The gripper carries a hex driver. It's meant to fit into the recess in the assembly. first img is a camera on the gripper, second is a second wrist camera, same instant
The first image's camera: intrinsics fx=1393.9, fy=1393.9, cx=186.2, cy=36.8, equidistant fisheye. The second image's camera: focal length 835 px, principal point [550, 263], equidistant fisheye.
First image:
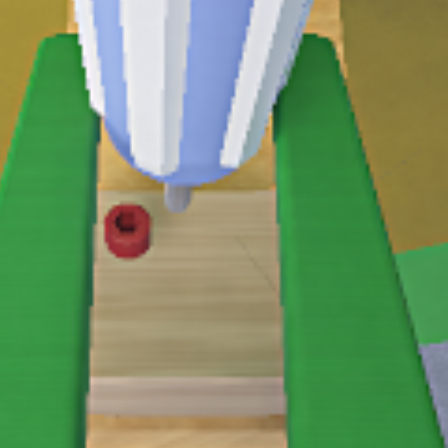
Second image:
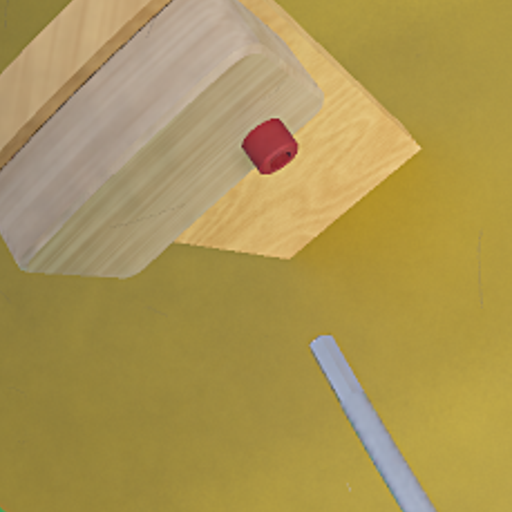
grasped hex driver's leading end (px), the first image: [177, 200]
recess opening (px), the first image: [127, 221]
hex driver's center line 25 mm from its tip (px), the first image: [180, 161]
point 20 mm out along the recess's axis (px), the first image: [122, 153]
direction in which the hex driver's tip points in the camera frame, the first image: [-0.02, 0.30, 0.95]
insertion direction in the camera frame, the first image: [0.00, 0.62, 0.79]
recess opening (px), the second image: [280, 160]
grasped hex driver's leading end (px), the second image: [320, 341]
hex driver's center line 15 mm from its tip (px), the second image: [370, 430]
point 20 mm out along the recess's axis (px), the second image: [353, 258]
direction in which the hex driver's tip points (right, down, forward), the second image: [-0.55, -0.73, 0.41]
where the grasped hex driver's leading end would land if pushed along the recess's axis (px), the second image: [206, 182]
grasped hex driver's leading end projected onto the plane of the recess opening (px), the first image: [178, 297]

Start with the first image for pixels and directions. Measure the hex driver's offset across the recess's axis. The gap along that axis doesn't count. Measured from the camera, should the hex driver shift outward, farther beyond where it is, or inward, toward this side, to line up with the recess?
Outward

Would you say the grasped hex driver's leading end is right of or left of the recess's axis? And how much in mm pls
7.6 mm right

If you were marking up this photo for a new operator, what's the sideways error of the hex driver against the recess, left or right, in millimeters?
Right, 7.6 mm

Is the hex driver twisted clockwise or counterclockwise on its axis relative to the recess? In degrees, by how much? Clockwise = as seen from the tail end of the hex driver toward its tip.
Unclear from this view: probably between 21° clockwise and 22° counterclockwise. A closer look or another angle would help.

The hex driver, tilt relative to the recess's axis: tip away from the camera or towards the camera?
away

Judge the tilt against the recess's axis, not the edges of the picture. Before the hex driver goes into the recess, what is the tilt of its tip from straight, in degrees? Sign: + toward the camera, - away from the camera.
-21°
